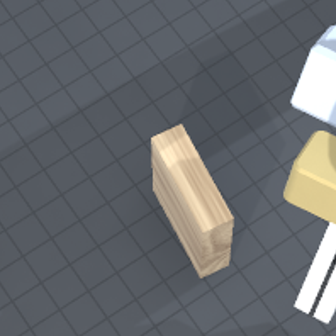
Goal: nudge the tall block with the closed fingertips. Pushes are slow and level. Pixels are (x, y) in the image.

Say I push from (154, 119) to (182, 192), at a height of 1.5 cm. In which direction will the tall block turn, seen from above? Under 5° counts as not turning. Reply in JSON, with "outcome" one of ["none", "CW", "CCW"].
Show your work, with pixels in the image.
In the image, it goes mostly down.
The center of mass is at (191, 203). Projected to the push's height, it's at (190, 217).
The push's line passes through the center of mass.
Pushing down, through the center of mass, slides it with almost no turn.
Answer: {"outcome": "none"}
